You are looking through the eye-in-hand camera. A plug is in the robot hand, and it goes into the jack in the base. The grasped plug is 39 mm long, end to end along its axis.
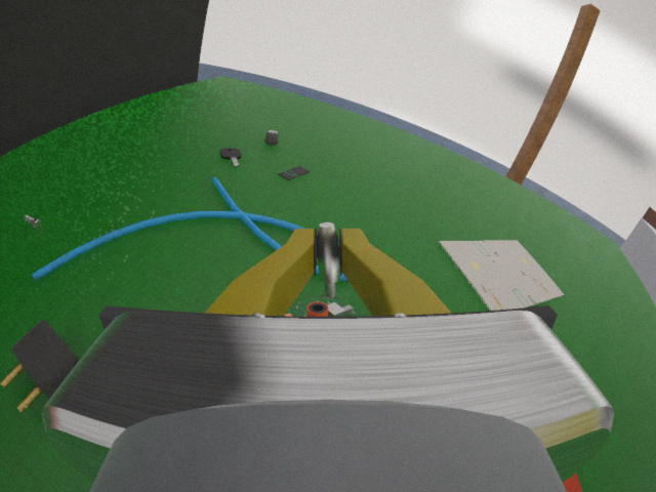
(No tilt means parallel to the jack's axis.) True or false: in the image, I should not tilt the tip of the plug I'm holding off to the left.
False
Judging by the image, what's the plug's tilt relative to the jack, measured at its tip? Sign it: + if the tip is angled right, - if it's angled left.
7°
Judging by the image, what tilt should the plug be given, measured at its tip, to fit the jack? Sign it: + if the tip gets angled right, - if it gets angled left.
-7°
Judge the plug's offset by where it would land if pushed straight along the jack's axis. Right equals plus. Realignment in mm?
-6 mm
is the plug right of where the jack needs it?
yes
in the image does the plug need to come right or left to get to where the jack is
left
